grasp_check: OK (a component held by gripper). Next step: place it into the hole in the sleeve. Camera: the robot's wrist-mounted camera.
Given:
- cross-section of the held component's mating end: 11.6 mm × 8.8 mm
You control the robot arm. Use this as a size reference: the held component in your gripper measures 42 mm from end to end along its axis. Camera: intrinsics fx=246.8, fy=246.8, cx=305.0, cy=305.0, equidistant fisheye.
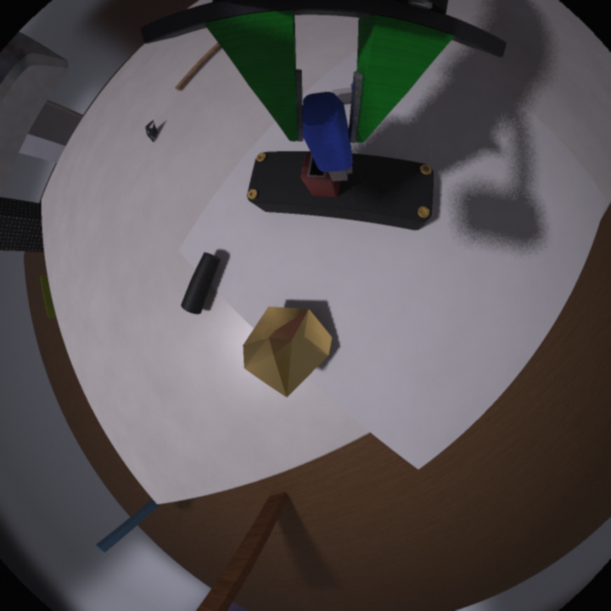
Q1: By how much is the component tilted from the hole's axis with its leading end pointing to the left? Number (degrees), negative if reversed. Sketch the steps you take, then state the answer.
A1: Leading end at (339, 169)
30 mm back along its center line: (327, 129)
If it were straight, that would be at (327, 129)
The difference has a component of 0.0 px to the right
At about 3.06 px/mm, that's 0.0 / 3.06 = 0.0 mm
Its tail end leans asin(0.0 / 30) = 0° that way
Answer: 0
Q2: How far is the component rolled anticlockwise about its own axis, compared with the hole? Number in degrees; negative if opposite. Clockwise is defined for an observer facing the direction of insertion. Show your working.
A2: Across its leading end, its midline runs from (329, 169) to (349, 168)
Matched to the hole, that would run from (329, 168) to (349, 170)
So it's rolled about 10° anticlockwise
Answer: 10
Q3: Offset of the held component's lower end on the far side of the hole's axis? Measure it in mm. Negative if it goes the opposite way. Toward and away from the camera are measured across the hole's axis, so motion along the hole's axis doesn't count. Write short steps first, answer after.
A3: Leading end at (339, 169), hole at (318, 165)
Gap along the axis ≈ 14.2 mm
Pushed straight in, it lands at (343, 182)
Its miss has a component of 24.1 px nearer to the camera
Scale that way ≈ 1.74 px/mm
Offset = 24.1 / 1.74 = 13.9 mm
Answer: -13.9
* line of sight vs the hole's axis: 31 deg
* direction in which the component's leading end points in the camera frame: [0.25, -0.07, 0.97]
